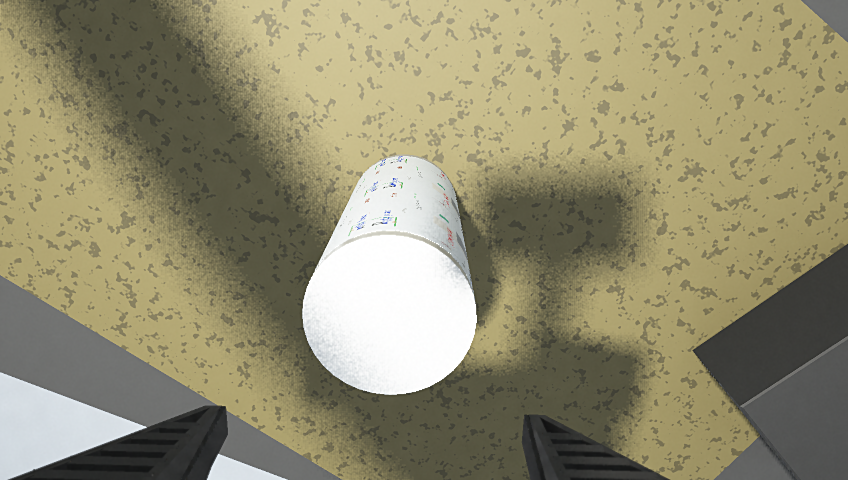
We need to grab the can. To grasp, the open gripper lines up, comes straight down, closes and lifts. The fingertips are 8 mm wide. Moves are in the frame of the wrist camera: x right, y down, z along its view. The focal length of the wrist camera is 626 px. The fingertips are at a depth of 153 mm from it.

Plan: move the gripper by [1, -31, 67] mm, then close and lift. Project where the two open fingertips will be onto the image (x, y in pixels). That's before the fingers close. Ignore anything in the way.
[291, 276] and [496, 282]

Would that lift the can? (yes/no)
yes
